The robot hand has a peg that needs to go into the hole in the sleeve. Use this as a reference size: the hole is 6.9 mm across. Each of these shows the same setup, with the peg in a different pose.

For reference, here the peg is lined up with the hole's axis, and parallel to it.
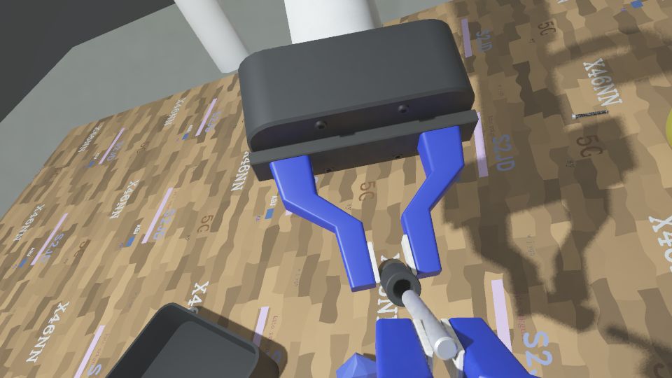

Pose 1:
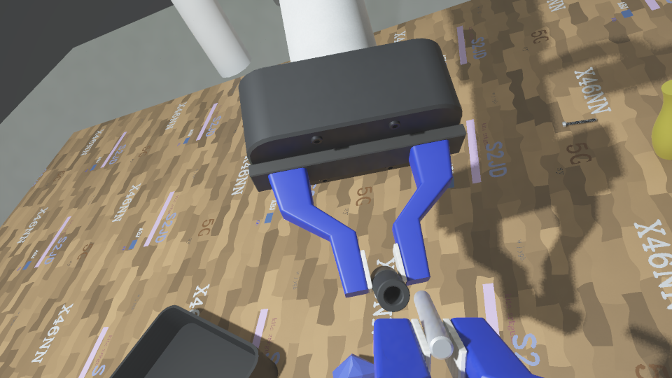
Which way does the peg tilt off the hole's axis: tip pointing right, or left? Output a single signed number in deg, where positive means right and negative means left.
6
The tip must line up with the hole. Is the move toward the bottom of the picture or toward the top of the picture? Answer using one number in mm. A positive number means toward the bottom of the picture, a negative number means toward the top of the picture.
5
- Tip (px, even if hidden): [421, 298]
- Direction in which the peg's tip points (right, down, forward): [0.08, -0.02, 1.00]
